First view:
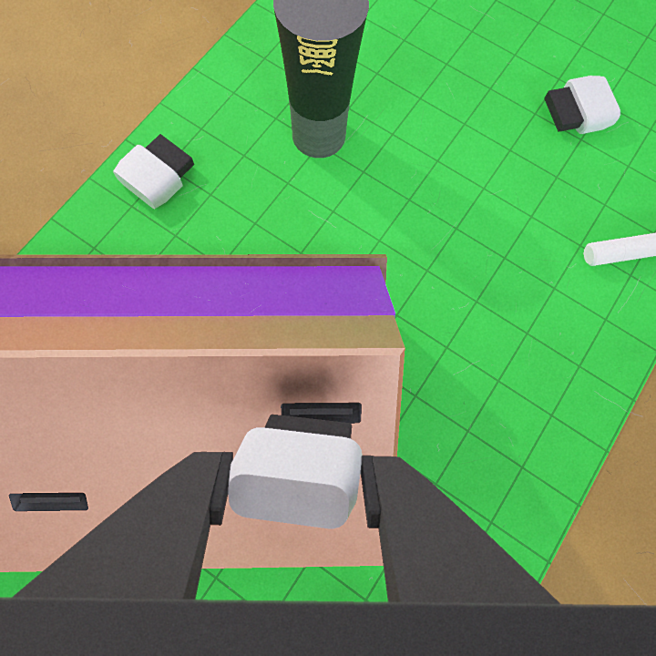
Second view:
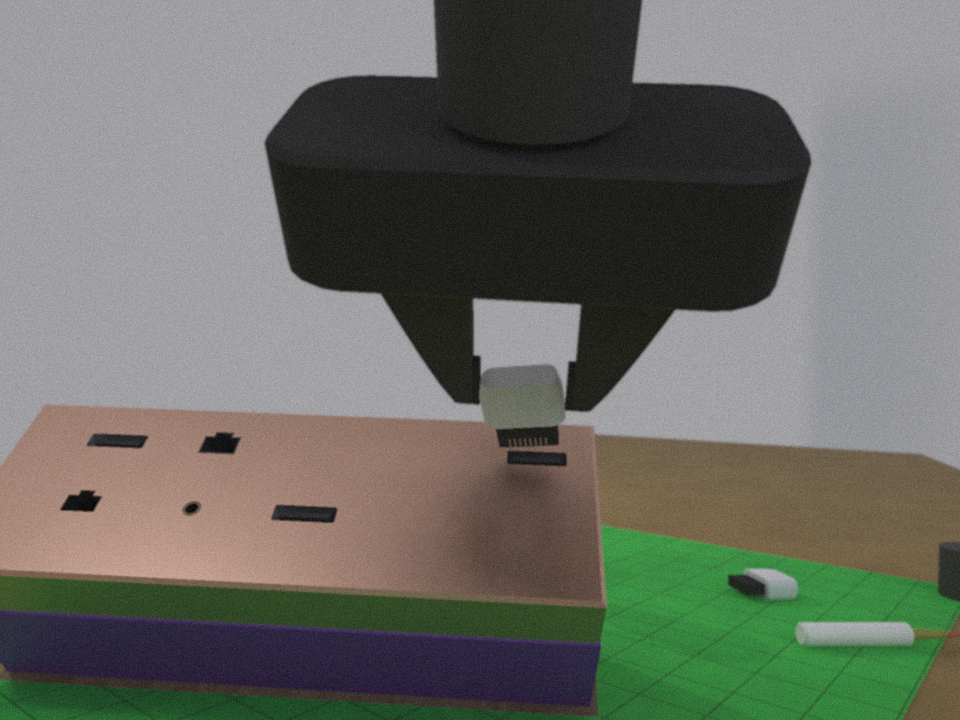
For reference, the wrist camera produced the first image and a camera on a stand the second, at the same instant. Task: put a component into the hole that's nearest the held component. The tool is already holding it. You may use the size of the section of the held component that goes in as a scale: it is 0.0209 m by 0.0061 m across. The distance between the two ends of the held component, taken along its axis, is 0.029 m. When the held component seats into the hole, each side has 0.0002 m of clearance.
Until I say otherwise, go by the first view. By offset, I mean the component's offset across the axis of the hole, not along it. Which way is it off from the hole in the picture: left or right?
Left
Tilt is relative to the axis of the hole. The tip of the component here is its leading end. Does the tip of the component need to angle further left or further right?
Further left
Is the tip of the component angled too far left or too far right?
Too far right
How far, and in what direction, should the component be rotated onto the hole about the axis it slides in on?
2 degrees counterclockwise
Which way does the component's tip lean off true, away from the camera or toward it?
Away
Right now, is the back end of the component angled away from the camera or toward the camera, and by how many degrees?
Toward the camera, 4 degrees
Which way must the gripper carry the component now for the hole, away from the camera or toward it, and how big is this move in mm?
Away from the camera, 0.8 mm.
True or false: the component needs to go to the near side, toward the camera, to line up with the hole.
False
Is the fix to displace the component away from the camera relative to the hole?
Yes
